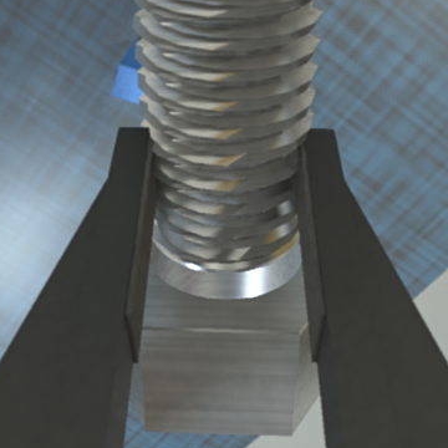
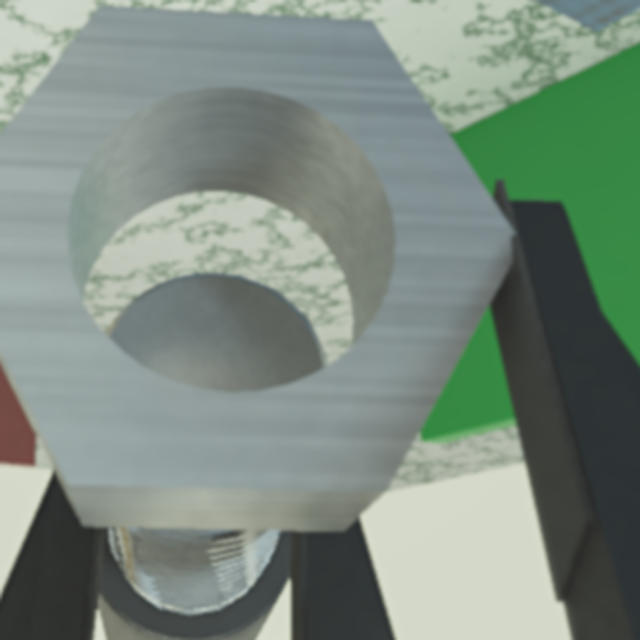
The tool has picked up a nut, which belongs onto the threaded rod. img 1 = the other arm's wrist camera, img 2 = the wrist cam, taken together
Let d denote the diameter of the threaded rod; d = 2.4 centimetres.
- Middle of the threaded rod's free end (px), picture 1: [226, 225]
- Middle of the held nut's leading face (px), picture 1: [225, 250]
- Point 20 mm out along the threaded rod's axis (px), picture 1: [225, 320]
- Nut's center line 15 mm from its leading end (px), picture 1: [224, 322]
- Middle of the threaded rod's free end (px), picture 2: [212, 378]
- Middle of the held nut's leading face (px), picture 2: [218, 315]
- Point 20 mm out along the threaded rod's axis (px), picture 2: [223, 294]
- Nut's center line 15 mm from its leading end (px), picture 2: [228, 257]
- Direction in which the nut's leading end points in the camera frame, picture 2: [-0.08, 0.35, 0.93]
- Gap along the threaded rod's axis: 8 mm
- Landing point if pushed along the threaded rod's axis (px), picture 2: [214, 346]
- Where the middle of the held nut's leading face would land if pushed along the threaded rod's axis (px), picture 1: [226, 213]

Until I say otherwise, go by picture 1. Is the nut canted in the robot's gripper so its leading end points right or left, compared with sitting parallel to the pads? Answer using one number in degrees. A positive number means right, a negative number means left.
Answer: 3

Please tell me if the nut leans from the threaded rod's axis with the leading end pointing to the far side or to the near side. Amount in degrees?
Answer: 5 degrees to the far side

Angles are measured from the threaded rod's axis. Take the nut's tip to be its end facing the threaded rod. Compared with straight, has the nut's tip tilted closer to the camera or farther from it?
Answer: Farther from the camera.

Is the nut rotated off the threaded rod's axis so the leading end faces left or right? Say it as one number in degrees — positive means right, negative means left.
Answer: 1

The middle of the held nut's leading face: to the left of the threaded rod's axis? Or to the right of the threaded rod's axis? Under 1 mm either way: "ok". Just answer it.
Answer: ok

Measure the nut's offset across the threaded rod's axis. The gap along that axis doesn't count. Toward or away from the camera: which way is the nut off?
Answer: Away from the camera

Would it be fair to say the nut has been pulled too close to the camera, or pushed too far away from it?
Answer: pushed
